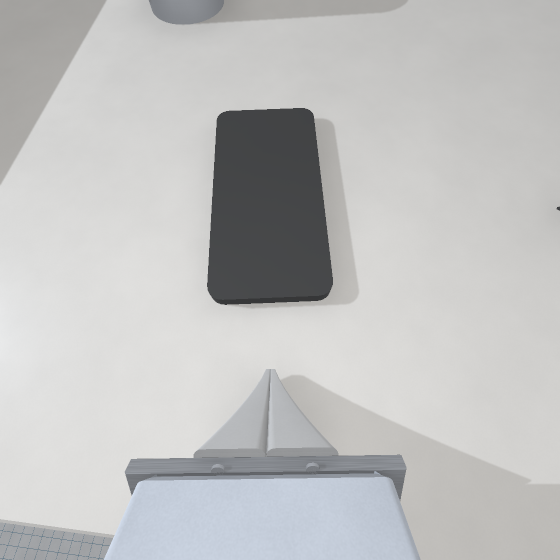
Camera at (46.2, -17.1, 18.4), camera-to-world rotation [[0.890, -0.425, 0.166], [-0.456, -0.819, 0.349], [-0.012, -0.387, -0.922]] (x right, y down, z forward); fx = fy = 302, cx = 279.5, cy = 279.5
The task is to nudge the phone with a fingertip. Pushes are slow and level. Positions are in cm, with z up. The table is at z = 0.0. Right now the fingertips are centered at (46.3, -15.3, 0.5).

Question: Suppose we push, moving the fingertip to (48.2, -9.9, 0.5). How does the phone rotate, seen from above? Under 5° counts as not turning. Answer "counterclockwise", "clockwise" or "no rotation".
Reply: no rotation

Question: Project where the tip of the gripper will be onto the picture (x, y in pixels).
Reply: (259, 282)

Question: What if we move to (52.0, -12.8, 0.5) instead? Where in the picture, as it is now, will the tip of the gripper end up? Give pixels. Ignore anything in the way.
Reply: (335, 293)

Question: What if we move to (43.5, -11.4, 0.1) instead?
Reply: (202, 337)

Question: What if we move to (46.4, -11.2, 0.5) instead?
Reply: (242, 311)
